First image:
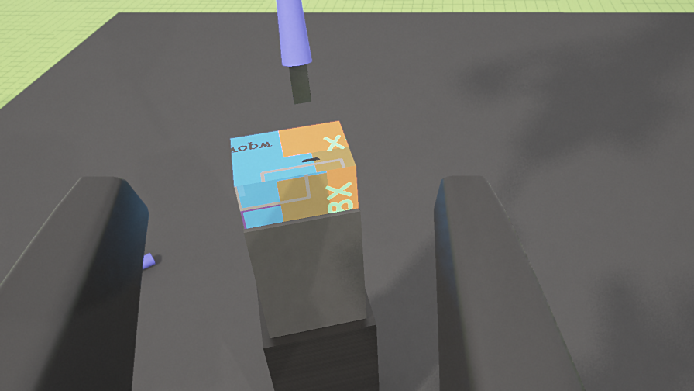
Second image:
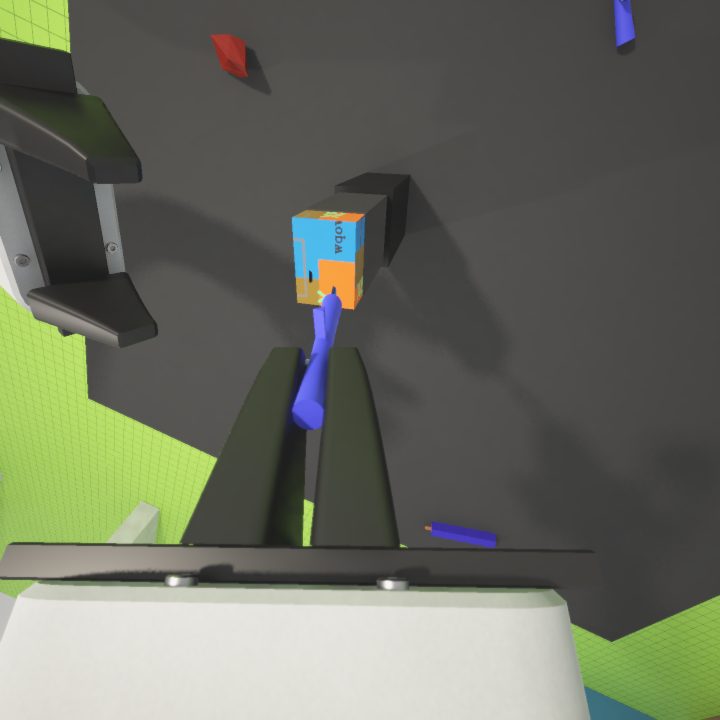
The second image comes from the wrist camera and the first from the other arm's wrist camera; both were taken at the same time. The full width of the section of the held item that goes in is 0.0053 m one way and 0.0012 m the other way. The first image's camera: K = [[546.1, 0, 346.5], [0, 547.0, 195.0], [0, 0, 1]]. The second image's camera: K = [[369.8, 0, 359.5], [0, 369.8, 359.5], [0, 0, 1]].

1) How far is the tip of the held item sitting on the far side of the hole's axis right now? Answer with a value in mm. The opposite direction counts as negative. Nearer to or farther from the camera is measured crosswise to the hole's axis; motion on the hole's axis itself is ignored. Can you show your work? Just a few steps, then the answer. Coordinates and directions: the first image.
The first image: leading end at (302, 102), hole at (310, 159)
The second image: leading end at (334, 292), hole at (310, 276)
Let g be the gap along the axis, d the offset away from the first image's camera, and s the offset to the right in the first image
s ≈ -0.3 mm
In the first image it looks 17.1 mm out along the axis: 0.81 g + 0.58 d = 17.1
In the second image it looks -2.6 mm out along the axis: 0.46 g - 0.57 d + 0.68 s = -2.6
Solving: g = 11.5 mm, d = 13.5 mm
=> 13.5
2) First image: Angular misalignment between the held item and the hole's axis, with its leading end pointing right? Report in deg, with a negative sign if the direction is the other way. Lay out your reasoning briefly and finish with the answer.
Leading end at (302, 102)
20 mm back along its center line: (293, 33)
If it were straight, that would be at (294, 38)
The difference has a component of 0.4 px left
At about 3.62 px/mm, that's 0.4 / 3.62 = 0.1 mm
Its tail end leans asin(0.1 / 20) = 0° that way
=> 0
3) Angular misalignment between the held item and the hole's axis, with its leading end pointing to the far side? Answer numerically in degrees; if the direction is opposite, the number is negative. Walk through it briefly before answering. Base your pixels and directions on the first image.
Leading end at (302, 102)
20 mm back along its center line: (293, 33)
If it were straight, that would be at (294, 38)
The difference has a component of 5.8 px to the far side
At about 1.47 px/mm, that's 5.8 / 1.47 = 3.9 mm
Its tail end leans asin(3.9 / 20) = 11° that way, so its leading end points to the near side
=> -11
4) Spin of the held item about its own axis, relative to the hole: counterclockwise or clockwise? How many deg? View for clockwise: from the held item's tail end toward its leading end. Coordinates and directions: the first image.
counterclockwise, 2°
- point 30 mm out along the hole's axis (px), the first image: (298, 64)
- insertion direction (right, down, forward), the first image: [0.06, 0.77, 0.64]
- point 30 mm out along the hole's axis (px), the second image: (281, 305)
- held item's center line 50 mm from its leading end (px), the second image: (319, 364)
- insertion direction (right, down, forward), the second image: [0.22, -0.51, 0.83]
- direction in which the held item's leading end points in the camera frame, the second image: [0.02, -0.53, 0.85]
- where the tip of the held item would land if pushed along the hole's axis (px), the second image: (342, 282)
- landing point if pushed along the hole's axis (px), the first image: (306, 134)
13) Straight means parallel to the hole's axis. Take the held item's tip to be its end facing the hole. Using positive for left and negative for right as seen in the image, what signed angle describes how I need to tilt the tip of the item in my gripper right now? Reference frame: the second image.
-11°
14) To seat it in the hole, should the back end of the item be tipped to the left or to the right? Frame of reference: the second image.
left
